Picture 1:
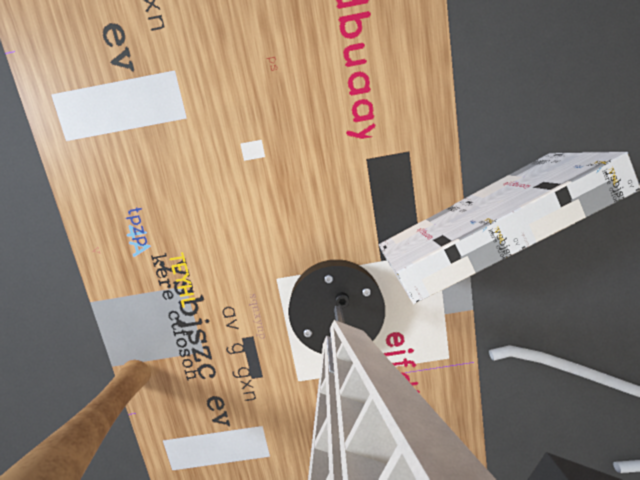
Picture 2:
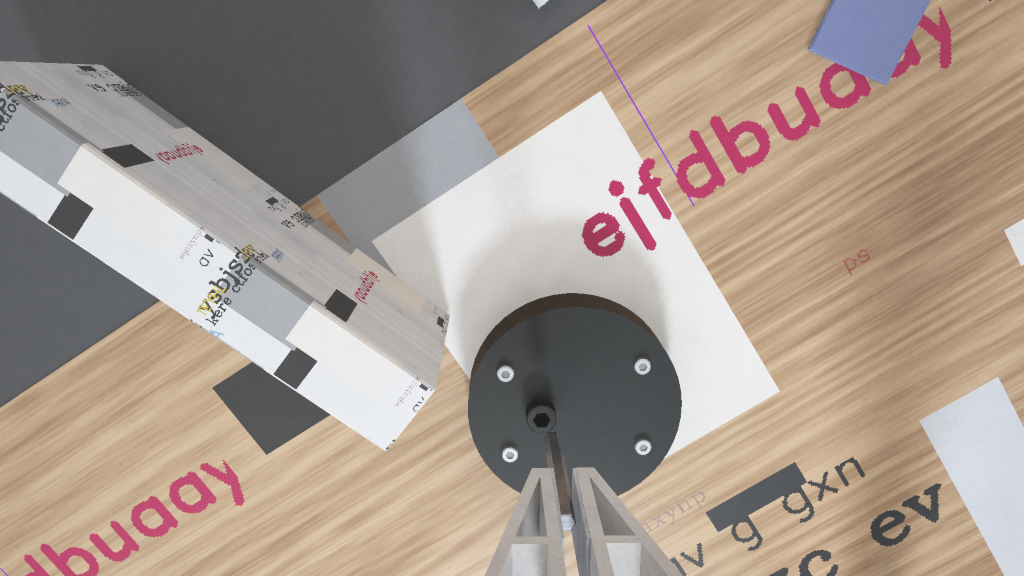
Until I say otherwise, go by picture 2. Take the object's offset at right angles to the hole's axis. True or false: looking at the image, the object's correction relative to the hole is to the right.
False

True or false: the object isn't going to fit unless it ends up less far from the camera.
True

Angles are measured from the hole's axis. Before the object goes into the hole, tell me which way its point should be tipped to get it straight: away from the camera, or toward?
Toward
